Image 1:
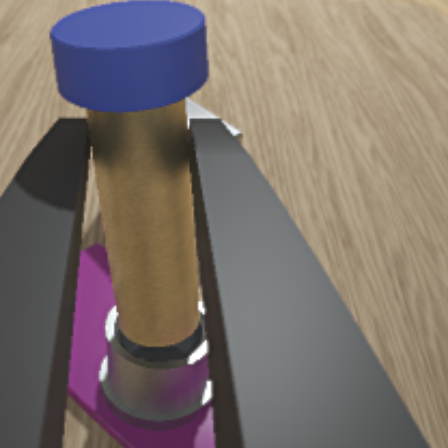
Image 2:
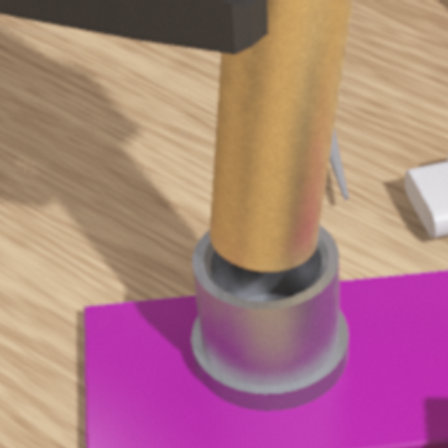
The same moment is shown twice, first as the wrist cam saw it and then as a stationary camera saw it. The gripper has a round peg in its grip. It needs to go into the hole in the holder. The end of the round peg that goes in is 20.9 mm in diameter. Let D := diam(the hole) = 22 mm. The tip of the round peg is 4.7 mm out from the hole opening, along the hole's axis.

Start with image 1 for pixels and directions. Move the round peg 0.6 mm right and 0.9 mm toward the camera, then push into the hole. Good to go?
Not yet. That move goes the wrong way. Tilt the round peg's back end 6 deg right and 4 deg toward the camera, pivoting on its tip. Move the round peg 0.6 mm right and 0.9 mm away from the camera. Then push it straight in.

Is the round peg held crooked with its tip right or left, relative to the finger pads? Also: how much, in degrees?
6 deg right
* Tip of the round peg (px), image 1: [159, 317]
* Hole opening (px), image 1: [161, 326]
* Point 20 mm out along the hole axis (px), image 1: [163, 274]
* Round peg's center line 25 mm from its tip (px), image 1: [150, 243]
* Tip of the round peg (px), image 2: [263, 235]
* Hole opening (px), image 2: [266, 257]
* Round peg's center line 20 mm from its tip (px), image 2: [272, 149]
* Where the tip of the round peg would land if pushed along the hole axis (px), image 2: [264, 254]
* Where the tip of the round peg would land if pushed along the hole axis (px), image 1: [158, 329]

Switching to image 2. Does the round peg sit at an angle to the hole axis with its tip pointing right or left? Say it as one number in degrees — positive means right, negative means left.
-7

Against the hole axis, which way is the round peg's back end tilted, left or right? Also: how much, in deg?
7 deg right

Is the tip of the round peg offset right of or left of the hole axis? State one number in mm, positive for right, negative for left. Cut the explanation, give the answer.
-0.3
